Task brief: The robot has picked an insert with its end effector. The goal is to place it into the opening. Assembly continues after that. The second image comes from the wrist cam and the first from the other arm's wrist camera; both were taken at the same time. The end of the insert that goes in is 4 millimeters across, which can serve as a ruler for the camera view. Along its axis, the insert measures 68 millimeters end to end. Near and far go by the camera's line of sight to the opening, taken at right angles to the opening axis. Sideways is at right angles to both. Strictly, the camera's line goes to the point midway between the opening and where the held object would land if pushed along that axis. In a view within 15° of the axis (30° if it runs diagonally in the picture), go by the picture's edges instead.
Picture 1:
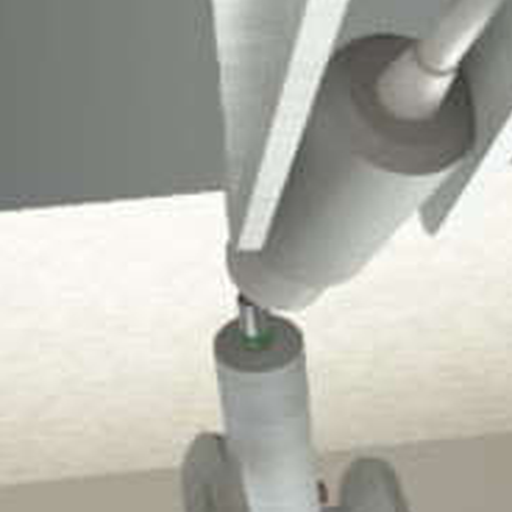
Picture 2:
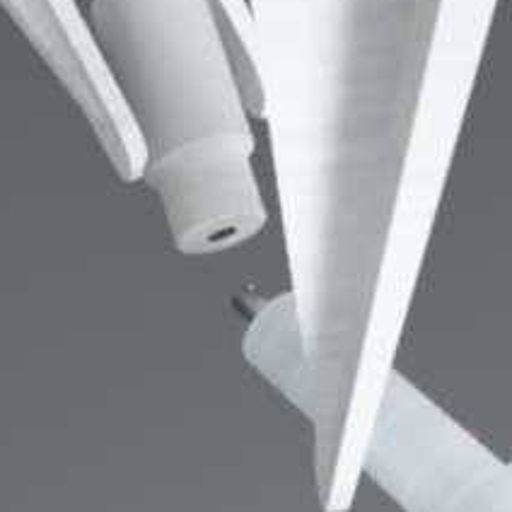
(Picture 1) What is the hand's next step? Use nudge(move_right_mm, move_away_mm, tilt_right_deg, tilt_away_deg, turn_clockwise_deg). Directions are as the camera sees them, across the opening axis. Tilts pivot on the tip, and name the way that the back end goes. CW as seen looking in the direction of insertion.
nudge(-0.1, 0.0, -32, 11, 0)
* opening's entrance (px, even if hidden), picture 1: (276, 264)
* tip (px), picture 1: (252, 295)
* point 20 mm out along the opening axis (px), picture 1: (227, 327)
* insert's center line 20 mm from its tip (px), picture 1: (265, 409)
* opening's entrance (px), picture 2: (222, 234)
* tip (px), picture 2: (242, 296)
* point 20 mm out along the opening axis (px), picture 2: (265, 368)
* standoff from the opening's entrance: 0.0093 m
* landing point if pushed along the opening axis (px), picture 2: (222, 234)
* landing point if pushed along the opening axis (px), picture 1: (276, 264)
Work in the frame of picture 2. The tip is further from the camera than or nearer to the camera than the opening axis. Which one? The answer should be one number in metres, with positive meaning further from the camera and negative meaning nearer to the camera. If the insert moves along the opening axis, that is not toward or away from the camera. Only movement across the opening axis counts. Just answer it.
0.0000
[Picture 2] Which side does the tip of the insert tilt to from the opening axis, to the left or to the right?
left
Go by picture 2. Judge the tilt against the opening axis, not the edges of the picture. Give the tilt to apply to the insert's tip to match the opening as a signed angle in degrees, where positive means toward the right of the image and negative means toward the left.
+24°
